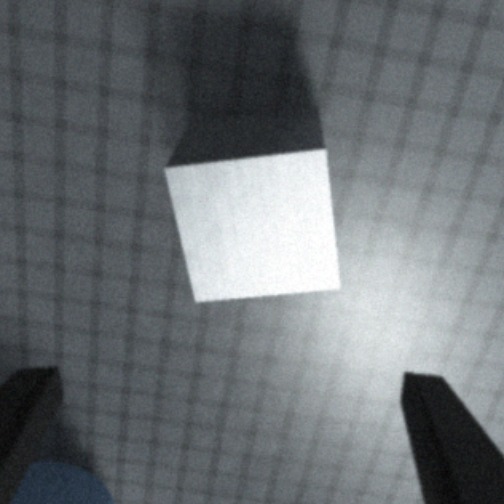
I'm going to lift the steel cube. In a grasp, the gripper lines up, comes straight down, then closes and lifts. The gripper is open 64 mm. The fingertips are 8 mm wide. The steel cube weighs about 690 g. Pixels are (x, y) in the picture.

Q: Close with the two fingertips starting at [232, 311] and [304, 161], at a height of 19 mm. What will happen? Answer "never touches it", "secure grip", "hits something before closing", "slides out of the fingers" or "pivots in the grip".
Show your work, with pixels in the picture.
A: Way in: a finger hits the steel cube at [319, 192].
Answer: hits something before closing
